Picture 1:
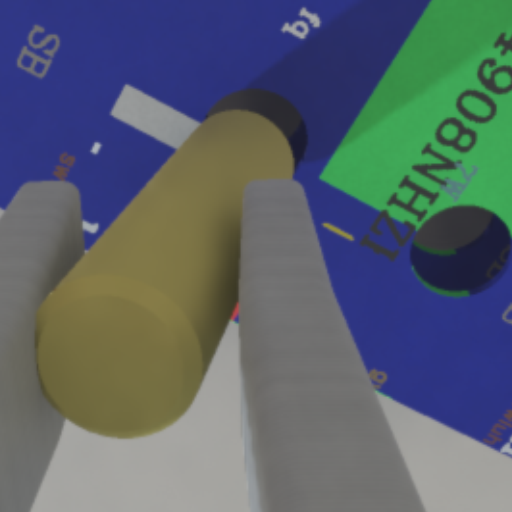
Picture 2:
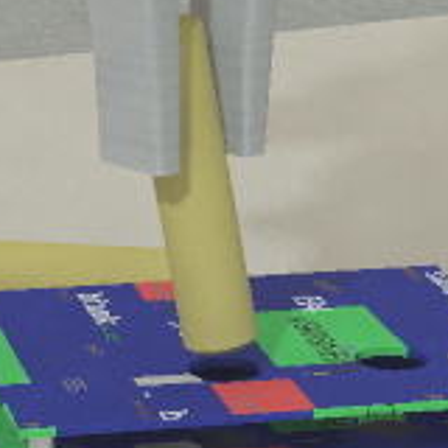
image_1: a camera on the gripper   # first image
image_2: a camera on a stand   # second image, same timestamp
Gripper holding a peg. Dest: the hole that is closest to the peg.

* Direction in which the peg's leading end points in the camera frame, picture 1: [0.15, -0.38, 0.92]
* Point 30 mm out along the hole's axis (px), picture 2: x=227, y=227
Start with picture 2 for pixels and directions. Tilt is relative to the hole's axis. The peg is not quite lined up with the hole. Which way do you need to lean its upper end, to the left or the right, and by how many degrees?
To the right, 11°
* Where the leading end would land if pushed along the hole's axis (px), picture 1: x=241, y=147
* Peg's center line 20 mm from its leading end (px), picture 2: x=204, y=251
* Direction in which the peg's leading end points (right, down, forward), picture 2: [0.19, 0.93, 0.33]
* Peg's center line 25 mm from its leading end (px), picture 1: x=205, y=216
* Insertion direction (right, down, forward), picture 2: [0.00, 0.94, 0.34]
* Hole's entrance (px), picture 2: x=224, y=369
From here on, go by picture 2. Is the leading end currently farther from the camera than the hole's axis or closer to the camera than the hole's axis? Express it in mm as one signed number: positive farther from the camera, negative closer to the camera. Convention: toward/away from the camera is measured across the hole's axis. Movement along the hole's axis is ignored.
-1.9
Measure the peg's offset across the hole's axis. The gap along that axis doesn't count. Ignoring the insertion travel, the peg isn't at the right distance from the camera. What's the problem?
It's too close to the camera.
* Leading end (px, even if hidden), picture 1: x=240, y=162
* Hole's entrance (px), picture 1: x=253, y=141
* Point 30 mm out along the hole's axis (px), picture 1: x=250, y=231
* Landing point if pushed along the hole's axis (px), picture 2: x=221, y=372
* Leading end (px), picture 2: x=221, y=344
